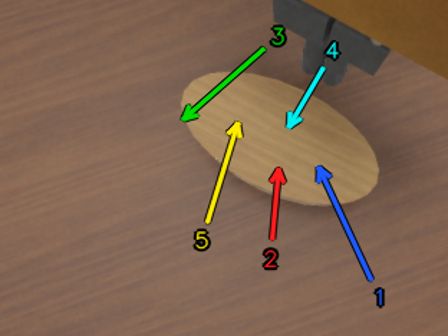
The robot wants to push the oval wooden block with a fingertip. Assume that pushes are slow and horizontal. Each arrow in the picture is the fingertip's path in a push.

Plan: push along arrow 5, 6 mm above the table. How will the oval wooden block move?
It slides, and turns clockwise by about 30° (seen from above).
